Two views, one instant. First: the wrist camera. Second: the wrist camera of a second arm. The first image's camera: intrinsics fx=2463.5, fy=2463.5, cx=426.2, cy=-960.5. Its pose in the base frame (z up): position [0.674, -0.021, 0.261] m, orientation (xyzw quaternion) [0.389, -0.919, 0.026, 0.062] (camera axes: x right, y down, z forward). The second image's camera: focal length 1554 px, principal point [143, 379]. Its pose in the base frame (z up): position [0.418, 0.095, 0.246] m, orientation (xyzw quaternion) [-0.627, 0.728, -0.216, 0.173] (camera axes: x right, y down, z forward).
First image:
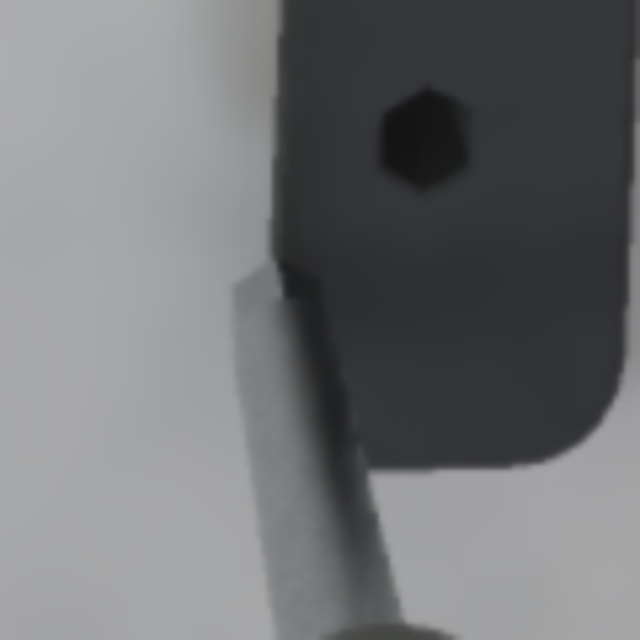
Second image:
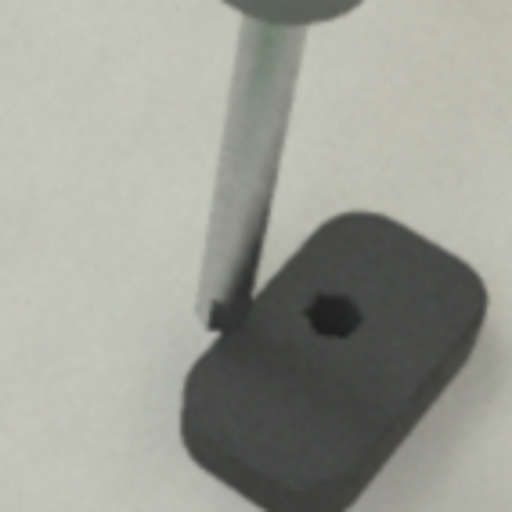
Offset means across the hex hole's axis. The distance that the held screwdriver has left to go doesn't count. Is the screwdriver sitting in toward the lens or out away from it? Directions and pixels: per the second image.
in
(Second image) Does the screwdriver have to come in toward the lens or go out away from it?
out
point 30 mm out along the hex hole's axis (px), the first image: [473, 291]
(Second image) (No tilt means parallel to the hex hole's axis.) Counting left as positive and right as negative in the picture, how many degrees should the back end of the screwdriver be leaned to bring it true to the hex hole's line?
2°
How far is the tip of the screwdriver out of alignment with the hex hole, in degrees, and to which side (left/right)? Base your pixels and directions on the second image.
2 degrees, left
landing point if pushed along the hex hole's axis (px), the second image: [220, 324]
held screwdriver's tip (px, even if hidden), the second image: [221, 315]
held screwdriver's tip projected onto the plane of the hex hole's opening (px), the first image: [273, 291]
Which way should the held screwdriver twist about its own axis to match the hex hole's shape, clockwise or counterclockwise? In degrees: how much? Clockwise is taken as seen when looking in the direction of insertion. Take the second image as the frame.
clockwise, 3°
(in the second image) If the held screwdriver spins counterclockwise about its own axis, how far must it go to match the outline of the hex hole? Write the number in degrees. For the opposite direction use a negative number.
-3
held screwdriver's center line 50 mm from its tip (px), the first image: [329, 578]
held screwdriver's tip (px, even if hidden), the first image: [275, 305]
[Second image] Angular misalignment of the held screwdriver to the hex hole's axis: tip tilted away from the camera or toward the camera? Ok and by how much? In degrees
toward, 4°
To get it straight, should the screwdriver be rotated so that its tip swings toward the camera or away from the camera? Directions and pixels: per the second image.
Away from the camera
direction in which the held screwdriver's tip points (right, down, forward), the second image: [-0.07, 0.58, 0.81]
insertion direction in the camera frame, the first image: [-0.13, 0.00, 0.99]
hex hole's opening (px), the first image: [427, 141]
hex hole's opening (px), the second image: [334, 314]
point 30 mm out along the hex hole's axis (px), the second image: [356, 211]
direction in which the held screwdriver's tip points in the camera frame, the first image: [-0.15, 0.07, 0.99]
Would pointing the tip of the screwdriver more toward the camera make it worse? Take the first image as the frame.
No
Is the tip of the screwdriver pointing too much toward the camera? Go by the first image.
No
